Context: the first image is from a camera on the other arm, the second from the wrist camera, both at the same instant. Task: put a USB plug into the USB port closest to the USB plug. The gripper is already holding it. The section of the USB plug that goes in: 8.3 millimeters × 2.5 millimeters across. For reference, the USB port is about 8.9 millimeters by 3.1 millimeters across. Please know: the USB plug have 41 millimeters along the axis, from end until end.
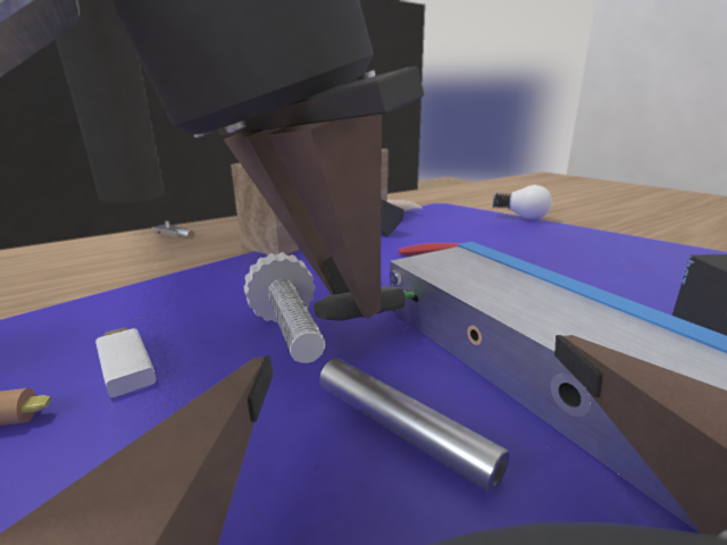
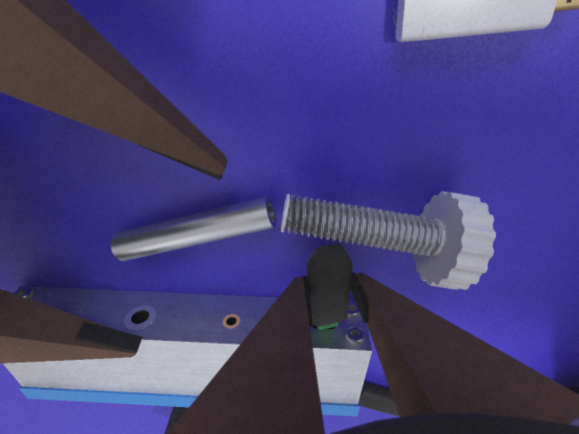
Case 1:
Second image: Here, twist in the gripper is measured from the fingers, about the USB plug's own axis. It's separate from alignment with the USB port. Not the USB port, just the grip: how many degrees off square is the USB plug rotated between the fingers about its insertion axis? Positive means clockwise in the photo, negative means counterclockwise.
-10°
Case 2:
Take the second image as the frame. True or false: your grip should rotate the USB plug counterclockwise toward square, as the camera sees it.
False
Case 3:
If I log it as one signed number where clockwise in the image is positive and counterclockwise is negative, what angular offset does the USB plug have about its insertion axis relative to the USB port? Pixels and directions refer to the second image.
-15°
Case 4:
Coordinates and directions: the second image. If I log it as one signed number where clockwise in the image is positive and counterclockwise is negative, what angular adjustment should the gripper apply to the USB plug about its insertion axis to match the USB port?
15°
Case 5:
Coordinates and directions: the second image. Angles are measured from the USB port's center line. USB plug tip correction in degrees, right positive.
-3
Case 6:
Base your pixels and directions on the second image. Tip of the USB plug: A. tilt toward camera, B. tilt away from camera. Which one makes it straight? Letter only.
A
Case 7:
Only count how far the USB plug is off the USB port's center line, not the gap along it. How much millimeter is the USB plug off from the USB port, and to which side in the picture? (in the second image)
1 mm to the right
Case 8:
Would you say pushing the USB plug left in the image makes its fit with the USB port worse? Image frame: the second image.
No
